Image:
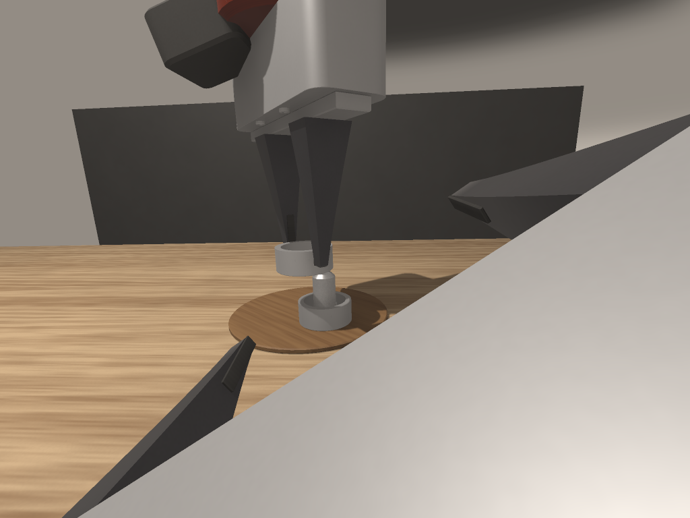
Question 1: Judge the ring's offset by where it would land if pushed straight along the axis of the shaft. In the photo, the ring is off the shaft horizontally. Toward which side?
The left side
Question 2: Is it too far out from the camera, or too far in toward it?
Too far in toward the camera, 6.1 mm.
